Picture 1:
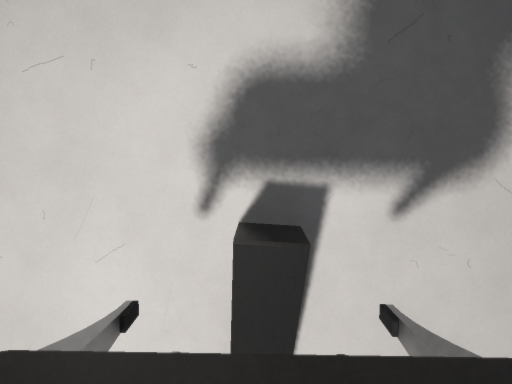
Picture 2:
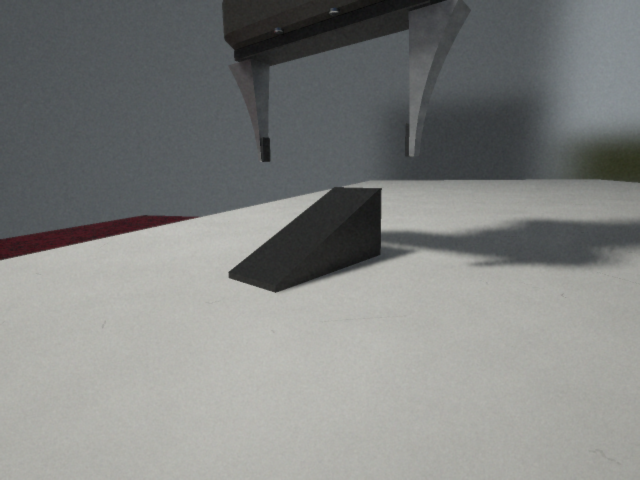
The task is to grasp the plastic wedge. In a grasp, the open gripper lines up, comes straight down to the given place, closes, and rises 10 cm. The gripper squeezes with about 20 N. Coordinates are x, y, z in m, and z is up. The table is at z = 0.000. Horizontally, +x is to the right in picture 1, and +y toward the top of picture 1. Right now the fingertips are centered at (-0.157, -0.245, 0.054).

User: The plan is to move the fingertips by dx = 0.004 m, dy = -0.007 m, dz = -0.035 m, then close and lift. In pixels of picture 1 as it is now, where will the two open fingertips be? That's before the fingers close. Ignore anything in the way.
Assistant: (170, 290) and (362, 293)

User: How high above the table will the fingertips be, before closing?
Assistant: 0.020 m

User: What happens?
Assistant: It's held firmly, and lifts cleanly.

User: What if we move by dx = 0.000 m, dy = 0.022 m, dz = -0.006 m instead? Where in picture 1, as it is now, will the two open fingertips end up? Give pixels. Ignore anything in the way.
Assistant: (141, 246) and (376, 249)

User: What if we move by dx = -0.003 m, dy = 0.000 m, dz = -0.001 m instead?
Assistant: (132, 306) and (369, 309)

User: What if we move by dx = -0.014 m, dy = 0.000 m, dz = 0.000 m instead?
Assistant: (104, 307) and (343, 310)

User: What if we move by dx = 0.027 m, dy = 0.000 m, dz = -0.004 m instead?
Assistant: (209, 303) and (443, 306)
